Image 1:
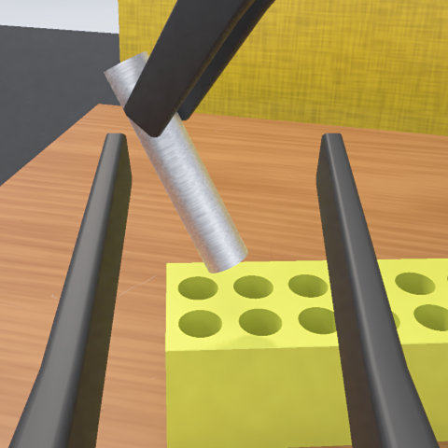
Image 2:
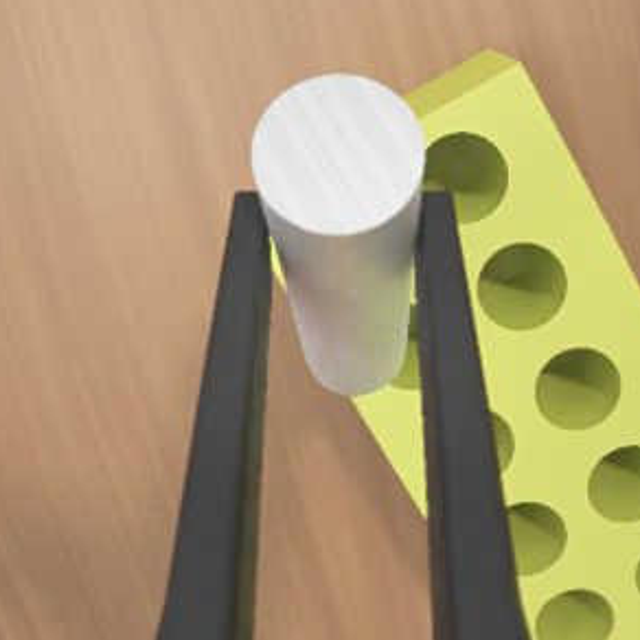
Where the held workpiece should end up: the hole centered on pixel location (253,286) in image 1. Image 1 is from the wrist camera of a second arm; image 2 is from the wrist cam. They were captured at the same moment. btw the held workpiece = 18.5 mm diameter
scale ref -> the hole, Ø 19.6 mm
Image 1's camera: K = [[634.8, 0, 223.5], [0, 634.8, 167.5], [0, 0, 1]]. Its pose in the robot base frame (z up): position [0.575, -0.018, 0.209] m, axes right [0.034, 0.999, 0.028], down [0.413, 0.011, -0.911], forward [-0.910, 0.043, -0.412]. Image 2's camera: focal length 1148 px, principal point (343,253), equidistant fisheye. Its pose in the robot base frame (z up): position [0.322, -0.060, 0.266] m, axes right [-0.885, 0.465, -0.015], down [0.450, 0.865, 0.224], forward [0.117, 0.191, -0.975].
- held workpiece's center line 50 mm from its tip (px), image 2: (347,265)
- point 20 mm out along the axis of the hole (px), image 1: (255,251)
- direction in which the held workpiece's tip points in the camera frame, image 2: [0.03, 0.30, 0.95]
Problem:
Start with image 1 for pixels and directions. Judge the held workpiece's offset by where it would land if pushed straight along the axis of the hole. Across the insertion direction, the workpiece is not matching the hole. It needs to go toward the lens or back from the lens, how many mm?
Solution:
Back from the lens, 33 mm.
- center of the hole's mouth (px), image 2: (522,287)
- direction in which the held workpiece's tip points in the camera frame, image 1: [0.44, 0.88, 0.17]
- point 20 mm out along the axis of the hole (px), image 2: (536,312)
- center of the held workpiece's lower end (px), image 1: (228,261)
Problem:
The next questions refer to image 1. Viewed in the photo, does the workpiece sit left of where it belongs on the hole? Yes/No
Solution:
Yes
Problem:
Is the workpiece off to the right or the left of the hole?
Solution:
It's off to the left.
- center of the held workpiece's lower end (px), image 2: (355,346)
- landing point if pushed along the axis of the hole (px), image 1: (225,329)
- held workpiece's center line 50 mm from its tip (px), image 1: (173,154)
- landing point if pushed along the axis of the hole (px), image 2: (355,296)
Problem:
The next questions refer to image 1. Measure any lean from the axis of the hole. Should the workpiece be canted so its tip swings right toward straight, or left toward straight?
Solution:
Left
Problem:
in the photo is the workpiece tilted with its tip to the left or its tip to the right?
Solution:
right
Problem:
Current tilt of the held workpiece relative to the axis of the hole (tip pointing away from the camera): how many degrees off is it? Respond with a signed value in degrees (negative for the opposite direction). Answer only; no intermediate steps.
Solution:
-12
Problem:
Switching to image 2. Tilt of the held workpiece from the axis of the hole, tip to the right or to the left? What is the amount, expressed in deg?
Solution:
left, 7 degrees
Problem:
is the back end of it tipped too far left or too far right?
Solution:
right
